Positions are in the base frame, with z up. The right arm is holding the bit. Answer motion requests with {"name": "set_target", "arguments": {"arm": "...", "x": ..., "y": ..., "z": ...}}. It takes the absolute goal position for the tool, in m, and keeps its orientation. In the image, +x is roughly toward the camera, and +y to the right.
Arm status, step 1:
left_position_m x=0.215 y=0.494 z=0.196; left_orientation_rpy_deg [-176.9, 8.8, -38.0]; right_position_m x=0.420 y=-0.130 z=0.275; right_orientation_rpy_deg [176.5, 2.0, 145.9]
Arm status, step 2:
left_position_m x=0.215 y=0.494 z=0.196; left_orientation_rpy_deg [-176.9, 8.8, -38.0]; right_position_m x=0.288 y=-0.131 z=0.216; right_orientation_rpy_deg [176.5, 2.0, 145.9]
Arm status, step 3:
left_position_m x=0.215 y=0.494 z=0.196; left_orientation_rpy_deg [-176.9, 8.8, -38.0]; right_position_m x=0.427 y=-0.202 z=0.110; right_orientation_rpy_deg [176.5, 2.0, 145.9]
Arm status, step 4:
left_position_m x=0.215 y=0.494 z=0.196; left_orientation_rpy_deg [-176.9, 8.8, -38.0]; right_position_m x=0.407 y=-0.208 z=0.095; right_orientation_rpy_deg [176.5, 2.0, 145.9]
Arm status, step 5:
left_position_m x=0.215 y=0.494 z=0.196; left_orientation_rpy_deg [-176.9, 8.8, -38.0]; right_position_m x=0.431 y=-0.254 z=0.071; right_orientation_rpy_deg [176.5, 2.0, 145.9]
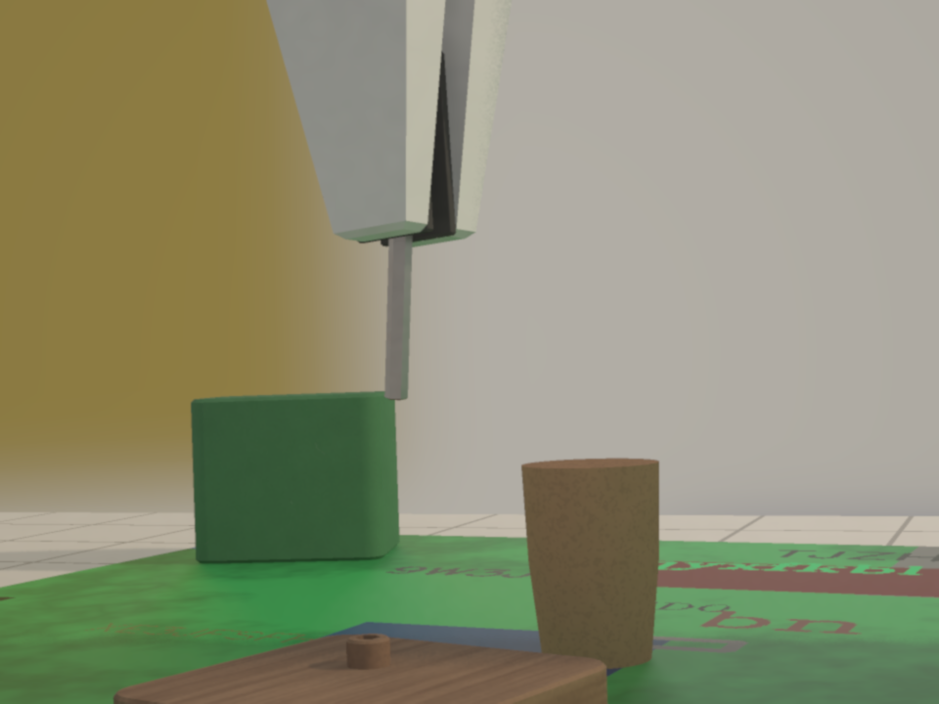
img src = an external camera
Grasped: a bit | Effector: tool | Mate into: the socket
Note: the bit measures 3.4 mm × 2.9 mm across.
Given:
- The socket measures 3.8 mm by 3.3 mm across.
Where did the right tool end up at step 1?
x=0.420 y=-0.130 z=0.275
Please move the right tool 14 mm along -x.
{"name": "set_target", "arguments": {"arm": "right", "x": 0.417, "y": -0.254, "z": 0.071}}
